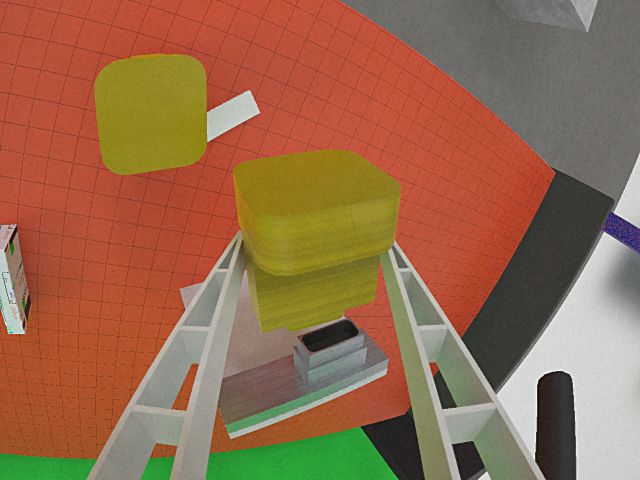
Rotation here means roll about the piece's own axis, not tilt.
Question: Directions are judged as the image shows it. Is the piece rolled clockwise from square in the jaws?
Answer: No
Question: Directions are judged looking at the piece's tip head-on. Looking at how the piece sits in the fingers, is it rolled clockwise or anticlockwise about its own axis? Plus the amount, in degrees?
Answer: Clockwise, 21°
